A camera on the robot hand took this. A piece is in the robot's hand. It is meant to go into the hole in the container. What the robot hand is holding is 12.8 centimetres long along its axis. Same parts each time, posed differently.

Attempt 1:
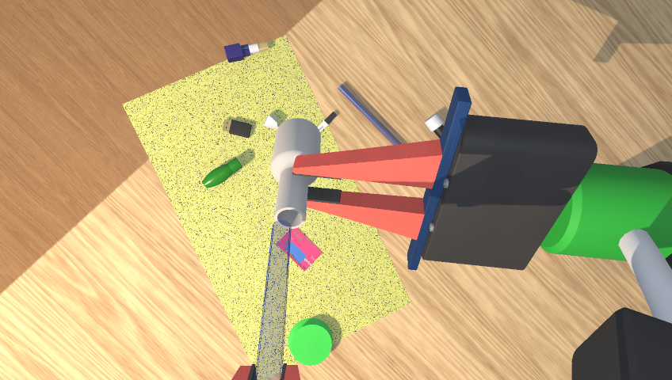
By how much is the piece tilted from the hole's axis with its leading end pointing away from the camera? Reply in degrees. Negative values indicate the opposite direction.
5
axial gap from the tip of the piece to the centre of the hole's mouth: 8.1 mm

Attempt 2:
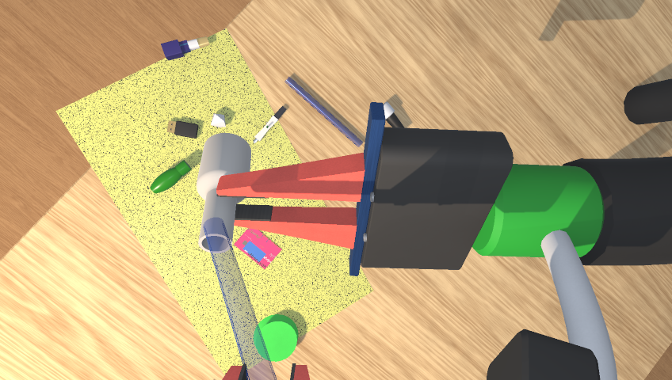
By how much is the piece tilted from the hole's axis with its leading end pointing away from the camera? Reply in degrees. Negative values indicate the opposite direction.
6
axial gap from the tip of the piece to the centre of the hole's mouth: 1.7 mm

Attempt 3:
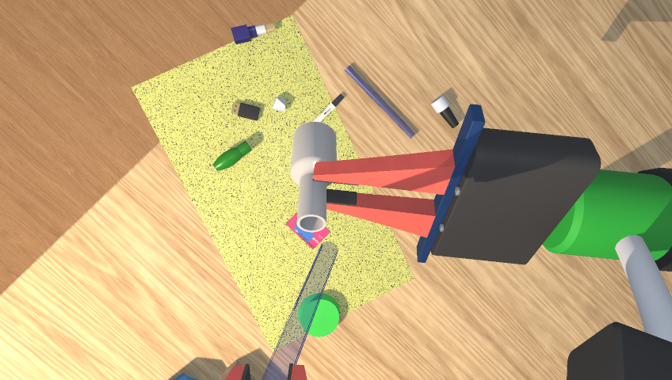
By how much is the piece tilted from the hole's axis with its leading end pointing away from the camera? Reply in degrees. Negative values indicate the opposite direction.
20
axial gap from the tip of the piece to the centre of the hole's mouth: 20.0 mm
